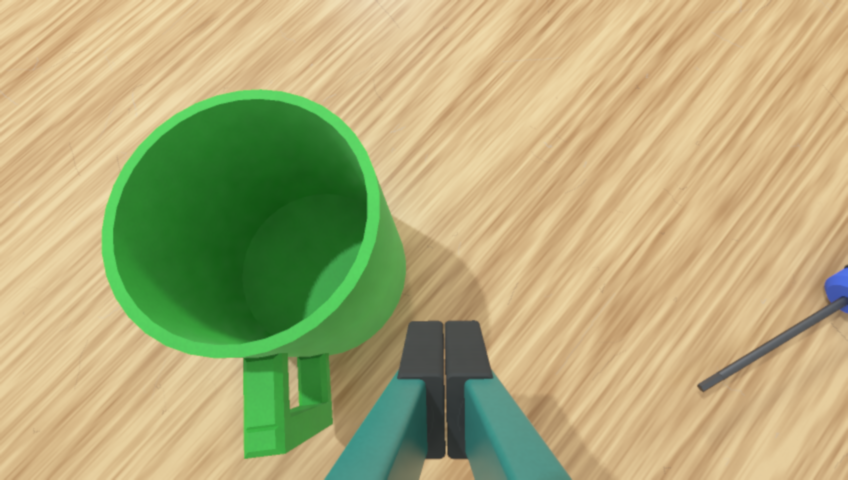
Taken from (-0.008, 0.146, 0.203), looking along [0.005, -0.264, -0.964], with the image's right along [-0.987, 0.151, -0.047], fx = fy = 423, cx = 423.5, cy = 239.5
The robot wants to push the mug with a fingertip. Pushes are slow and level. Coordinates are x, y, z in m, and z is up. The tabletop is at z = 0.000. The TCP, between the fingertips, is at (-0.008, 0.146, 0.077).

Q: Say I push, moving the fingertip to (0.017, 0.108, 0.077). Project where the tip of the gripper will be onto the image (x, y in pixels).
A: (346, 239)

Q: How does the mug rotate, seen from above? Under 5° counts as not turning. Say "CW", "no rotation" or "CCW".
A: CCW

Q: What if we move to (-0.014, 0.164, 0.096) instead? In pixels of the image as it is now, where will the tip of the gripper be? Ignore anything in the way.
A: (482, 429)

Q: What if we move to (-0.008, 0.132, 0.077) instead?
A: (436, 304)

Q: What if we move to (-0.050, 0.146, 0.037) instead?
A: (554, 335)

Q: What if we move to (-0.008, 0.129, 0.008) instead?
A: (438, 315)
